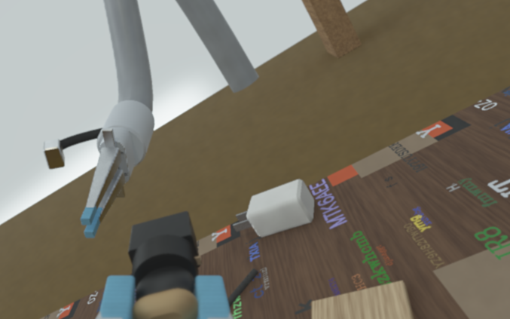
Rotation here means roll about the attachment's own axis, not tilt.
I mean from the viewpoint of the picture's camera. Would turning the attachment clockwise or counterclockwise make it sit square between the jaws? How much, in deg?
clockwise, 16°
